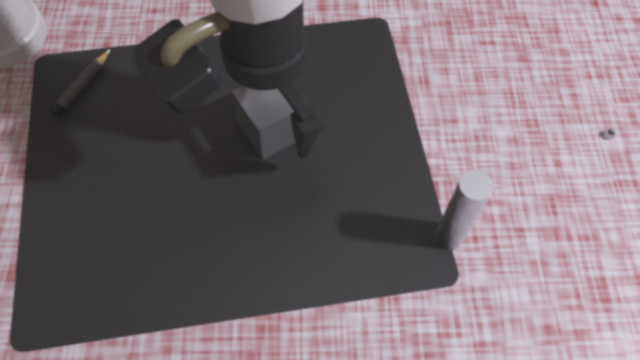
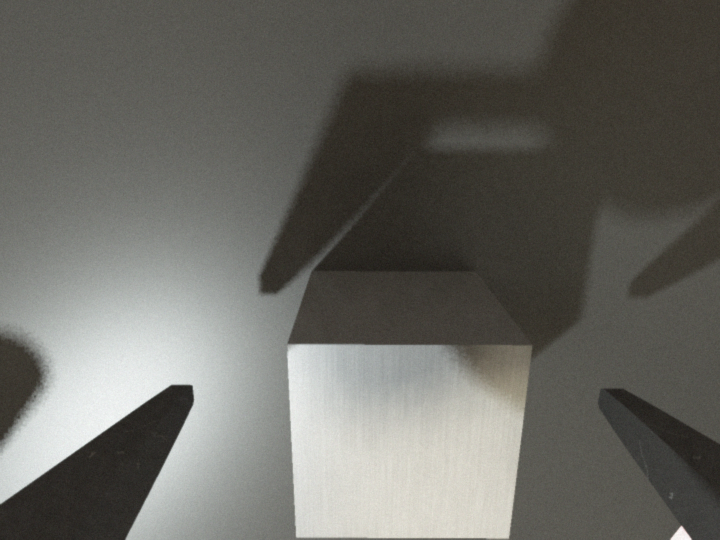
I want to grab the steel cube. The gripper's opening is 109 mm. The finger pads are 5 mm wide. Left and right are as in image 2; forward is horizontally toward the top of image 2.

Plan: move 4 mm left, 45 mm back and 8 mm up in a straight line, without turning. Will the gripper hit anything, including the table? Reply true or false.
false
